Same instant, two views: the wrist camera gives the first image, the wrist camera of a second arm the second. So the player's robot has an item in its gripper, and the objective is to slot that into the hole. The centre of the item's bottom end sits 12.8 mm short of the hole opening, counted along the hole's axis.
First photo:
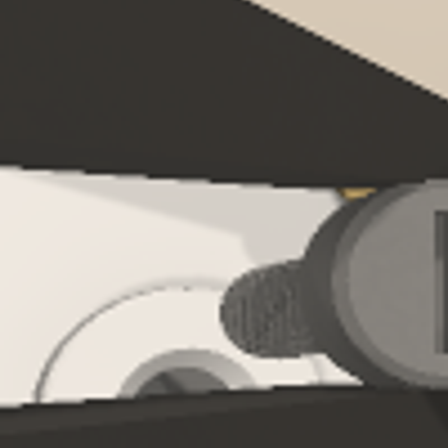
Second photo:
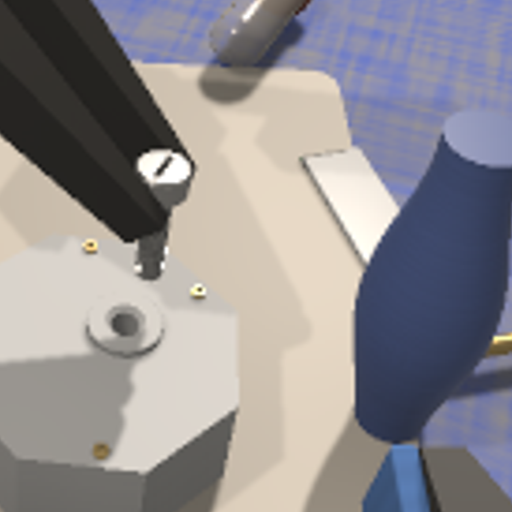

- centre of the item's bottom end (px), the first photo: [269, 313]
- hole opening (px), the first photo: [189, 415]
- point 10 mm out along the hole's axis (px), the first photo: [226, 419]
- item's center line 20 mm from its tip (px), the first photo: [355, 298]
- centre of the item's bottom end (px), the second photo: [148, 272]
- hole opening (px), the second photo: [125, 320]
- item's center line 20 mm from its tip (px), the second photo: [156, 219]
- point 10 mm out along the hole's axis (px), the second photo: [127, 297]
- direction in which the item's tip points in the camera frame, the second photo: [-0.06, 0.79, 0.61]
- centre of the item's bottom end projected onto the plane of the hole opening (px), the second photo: [145, 301]
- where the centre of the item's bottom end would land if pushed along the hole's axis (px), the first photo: [221, 312]
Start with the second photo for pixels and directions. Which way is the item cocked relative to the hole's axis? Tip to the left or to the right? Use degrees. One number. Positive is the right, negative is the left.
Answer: -1
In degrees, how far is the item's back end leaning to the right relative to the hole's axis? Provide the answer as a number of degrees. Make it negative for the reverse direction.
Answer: 1
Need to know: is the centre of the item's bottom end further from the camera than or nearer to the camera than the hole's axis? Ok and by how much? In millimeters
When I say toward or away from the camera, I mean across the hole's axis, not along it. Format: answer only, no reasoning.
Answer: 8 mm further
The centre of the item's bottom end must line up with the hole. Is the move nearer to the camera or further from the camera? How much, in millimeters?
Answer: 8 mm nearer
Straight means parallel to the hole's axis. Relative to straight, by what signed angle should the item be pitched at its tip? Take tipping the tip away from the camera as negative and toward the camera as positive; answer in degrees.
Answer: -3°
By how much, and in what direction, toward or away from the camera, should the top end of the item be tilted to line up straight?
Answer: 3° toward the camera
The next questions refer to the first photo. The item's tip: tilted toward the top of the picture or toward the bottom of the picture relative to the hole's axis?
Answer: down
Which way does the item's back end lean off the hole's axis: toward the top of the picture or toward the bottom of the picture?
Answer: up
